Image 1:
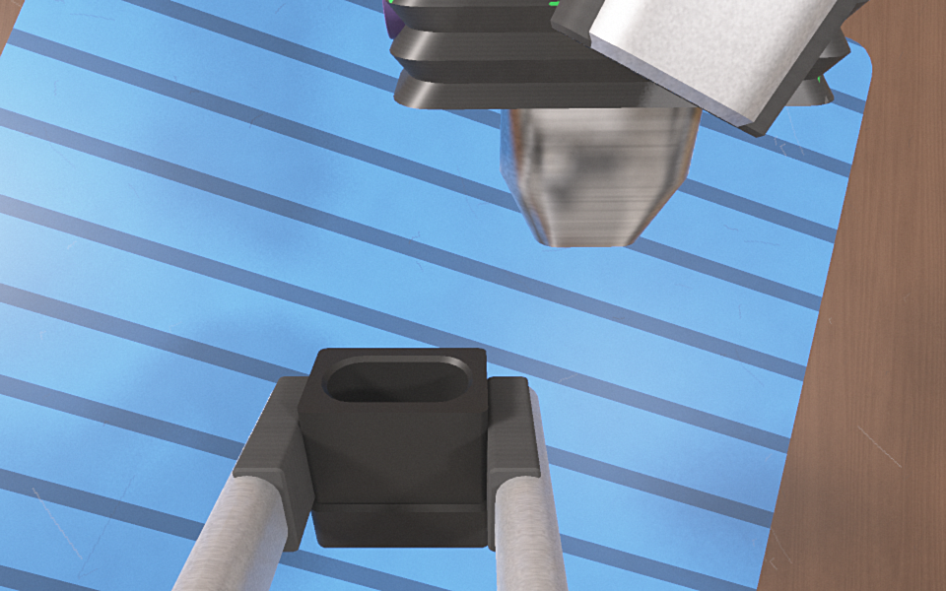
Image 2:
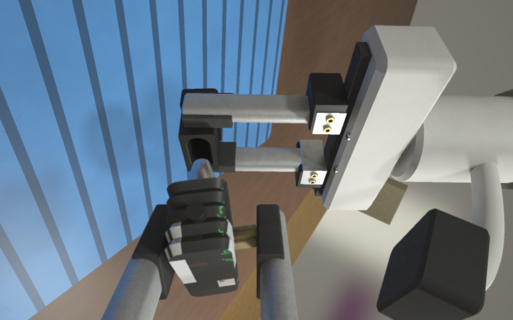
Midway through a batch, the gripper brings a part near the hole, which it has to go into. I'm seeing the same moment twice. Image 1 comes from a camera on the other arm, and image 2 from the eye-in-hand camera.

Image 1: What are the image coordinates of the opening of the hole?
(397, 377)

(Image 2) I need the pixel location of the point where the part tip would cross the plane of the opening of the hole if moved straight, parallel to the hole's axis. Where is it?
(206, 115)

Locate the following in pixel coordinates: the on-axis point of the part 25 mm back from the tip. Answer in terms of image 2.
(205, 216)

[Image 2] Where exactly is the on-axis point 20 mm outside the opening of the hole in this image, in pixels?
(198, 180)

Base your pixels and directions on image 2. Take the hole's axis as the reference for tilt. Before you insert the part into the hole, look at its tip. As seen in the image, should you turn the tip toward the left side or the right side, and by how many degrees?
The right side, 5 degrees

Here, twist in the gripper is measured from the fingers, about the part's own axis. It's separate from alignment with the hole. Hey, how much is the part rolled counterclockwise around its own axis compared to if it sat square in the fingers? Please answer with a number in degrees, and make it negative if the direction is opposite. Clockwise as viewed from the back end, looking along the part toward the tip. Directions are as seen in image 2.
0

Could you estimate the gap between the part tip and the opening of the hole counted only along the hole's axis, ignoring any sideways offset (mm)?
36

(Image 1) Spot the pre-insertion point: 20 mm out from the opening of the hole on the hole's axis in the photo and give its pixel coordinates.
(390, 295)

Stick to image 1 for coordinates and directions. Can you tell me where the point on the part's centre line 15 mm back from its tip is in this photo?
(595, 148)

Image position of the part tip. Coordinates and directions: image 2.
(202, 169)

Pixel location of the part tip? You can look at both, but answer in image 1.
(584, 235)

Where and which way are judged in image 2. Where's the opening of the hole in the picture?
(199, 154)

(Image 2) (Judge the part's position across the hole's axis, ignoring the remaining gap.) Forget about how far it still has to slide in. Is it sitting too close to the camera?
Yes

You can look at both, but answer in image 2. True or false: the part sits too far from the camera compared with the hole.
False

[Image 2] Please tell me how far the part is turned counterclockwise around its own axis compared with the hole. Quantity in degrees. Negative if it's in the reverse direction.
1

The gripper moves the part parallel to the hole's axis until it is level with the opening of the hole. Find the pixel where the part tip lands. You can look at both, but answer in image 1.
(567, 402)

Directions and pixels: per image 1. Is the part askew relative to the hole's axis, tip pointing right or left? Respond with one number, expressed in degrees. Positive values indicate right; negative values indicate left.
0

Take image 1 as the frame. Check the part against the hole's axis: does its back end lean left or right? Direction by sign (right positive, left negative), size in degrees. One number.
0
